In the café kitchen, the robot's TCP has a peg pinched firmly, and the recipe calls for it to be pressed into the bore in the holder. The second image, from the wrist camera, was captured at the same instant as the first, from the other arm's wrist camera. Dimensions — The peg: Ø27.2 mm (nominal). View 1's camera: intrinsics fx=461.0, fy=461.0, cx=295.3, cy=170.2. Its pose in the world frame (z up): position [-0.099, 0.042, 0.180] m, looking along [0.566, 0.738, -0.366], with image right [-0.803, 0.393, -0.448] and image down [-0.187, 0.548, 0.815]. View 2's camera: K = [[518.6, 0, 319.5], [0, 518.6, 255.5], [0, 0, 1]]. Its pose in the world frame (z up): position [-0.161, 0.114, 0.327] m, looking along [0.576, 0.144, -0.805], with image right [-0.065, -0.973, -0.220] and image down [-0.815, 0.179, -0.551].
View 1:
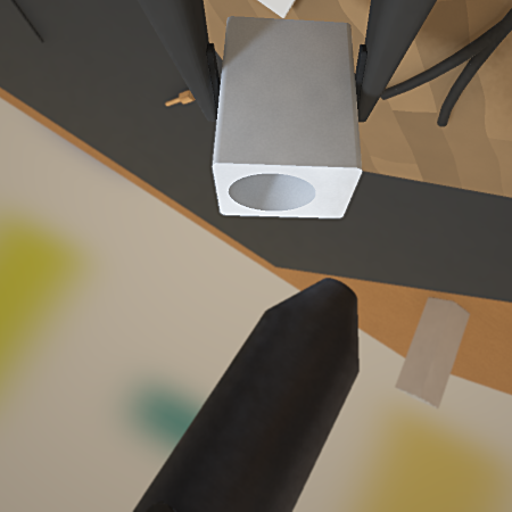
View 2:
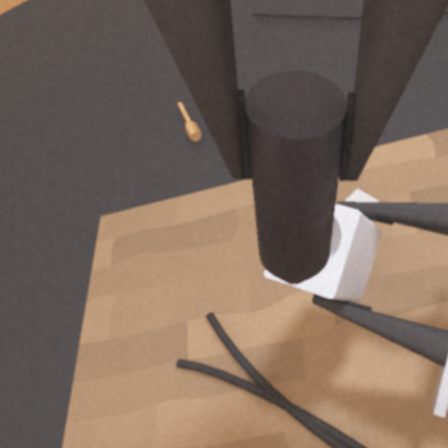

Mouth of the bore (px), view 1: [272, 193]
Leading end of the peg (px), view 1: [339, 291]
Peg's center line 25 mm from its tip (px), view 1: [291, 374]
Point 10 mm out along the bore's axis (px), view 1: [271, 223]
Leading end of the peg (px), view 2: [294, 273]
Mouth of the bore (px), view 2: [313, 236]
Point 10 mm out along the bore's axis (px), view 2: [306, 232]
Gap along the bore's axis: 32 mm
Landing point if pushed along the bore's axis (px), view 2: [318, 279]
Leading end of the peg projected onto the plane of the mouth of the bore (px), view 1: [334, 183]
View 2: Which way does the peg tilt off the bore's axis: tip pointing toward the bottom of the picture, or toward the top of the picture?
Down
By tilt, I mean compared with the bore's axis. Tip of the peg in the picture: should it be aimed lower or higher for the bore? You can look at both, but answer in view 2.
higher
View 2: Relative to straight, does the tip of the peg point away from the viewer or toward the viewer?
away
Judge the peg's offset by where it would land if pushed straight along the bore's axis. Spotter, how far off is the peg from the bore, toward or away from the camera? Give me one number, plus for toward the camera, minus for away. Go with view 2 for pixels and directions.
+10 mm
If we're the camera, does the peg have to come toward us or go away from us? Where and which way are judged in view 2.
away from us
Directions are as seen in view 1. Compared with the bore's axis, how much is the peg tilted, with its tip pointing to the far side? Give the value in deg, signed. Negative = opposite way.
+13
